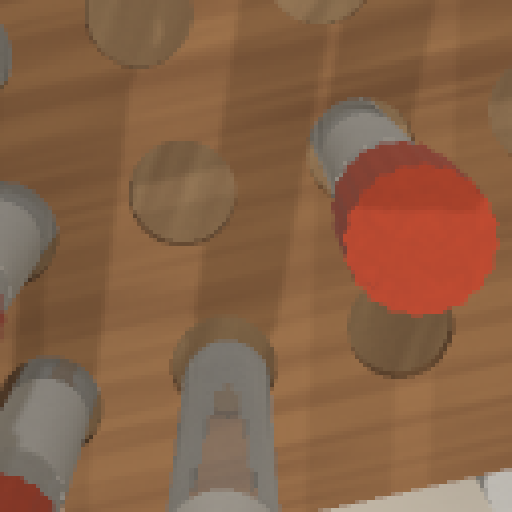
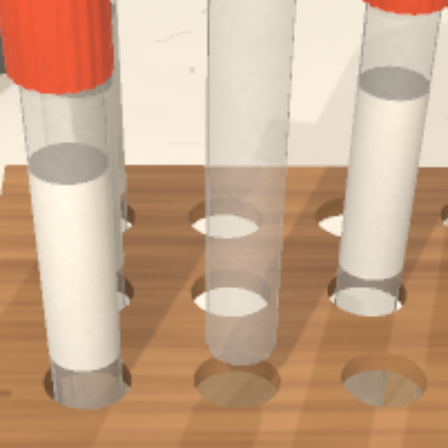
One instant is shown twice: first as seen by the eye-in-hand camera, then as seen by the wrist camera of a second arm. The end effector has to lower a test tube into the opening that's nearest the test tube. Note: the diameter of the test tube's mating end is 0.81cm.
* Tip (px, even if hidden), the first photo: (227, 379)
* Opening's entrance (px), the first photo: (224, 367)
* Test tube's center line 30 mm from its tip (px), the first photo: (224, 476)
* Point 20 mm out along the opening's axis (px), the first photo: (223, 423)
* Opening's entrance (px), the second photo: (237, 379)
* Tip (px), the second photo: (240, 345)
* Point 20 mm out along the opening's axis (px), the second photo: (241, 230)
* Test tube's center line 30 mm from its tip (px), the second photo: (248, 91)
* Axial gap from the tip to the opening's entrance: 5.0 mm
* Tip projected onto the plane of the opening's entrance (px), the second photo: (239, 380)
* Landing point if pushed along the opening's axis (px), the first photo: (227, 366)

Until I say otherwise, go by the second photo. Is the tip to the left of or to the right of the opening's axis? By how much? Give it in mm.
Right, 0.3 mm

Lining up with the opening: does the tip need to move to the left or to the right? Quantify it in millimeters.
Left, 0.3 mm
